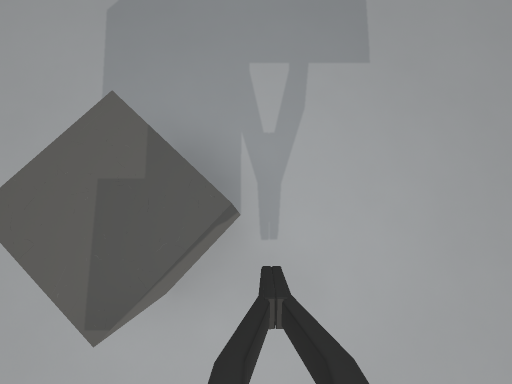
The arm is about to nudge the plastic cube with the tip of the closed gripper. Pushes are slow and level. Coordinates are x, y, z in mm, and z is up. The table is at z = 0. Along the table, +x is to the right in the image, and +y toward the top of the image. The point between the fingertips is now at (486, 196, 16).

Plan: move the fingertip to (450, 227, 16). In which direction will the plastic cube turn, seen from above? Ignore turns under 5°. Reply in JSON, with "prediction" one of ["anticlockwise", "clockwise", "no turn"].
{"prediction": "anticlockwise"}

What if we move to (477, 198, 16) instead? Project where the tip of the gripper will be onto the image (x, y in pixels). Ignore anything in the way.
(255, 274)

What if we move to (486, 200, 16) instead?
(271, 271)

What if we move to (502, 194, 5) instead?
(296, 278)
